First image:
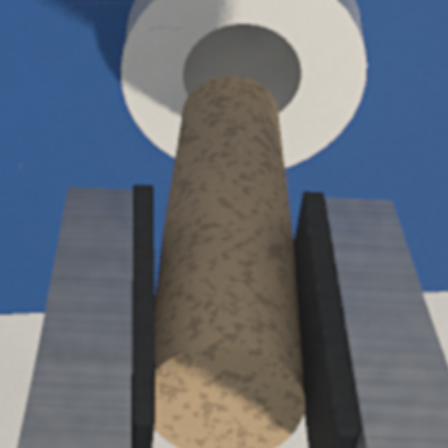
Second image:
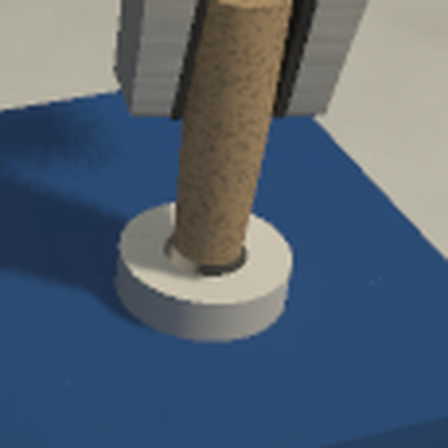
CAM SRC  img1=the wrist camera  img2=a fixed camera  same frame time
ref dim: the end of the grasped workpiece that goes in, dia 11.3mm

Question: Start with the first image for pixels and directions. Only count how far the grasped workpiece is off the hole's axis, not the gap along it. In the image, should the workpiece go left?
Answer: No
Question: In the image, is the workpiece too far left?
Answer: Yes
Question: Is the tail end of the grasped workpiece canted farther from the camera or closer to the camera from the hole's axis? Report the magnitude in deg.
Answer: 0°
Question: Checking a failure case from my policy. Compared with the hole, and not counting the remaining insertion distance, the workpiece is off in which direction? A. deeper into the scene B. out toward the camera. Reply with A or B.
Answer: A
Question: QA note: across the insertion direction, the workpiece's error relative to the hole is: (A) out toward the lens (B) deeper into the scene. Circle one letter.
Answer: B
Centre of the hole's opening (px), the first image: (241, 75)
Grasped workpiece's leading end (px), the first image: (229, 117)
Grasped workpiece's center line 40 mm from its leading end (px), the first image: (223, 404)
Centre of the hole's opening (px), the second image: (205, 251)
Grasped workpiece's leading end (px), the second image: (207, 244)
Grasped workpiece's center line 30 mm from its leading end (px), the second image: (235, 54)
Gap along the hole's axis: 3 mm
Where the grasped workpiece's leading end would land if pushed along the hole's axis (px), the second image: (205, 263)
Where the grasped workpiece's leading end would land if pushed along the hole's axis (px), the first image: (230, 99)
